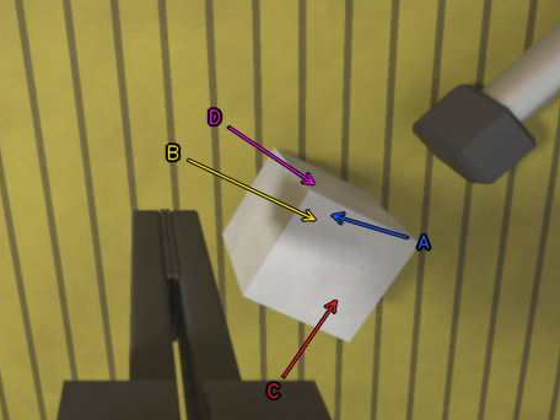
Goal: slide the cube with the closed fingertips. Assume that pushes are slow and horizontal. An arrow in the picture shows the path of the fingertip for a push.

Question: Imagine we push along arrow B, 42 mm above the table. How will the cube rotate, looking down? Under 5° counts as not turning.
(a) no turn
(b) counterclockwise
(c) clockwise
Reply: c

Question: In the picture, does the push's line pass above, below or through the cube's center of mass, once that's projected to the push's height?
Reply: Above it

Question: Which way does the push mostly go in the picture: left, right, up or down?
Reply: right

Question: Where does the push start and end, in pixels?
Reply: From [188, 160] to [314, 219]
